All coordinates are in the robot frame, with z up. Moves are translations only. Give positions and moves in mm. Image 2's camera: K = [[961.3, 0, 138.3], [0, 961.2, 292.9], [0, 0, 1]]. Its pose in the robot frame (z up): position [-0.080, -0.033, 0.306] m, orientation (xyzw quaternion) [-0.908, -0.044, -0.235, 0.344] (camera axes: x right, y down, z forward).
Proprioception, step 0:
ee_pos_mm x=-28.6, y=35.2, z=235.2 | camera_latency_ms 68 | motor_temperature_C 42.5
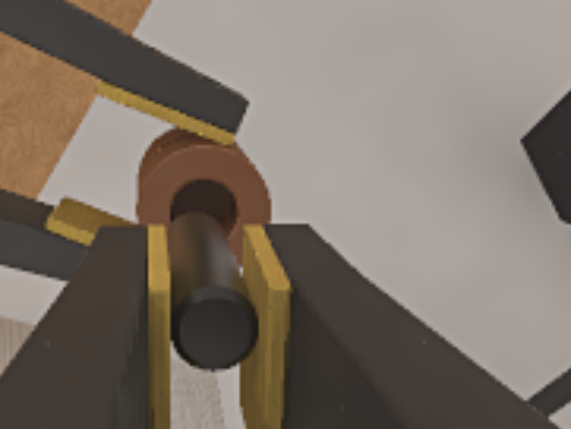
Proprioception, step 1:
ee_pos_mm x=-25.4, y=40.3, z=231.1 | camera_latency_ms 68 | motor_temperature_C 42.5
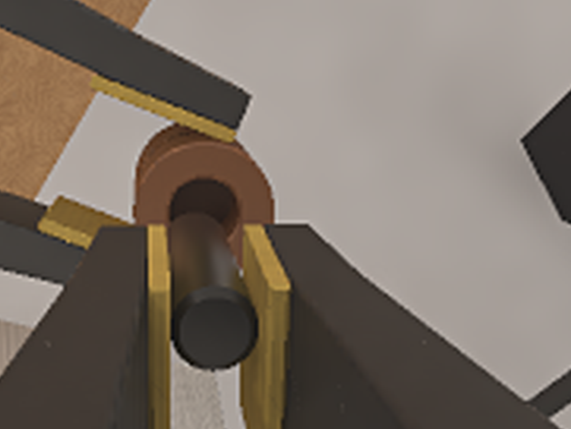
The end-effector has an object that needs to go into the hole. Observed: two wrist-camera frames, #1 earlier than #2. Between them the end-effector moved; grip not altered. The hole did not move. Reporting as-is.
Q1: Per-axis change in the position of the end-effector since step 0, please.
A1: x=3.2, y=5.1, z=-4.1

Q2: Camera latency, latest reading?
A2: 68 ms
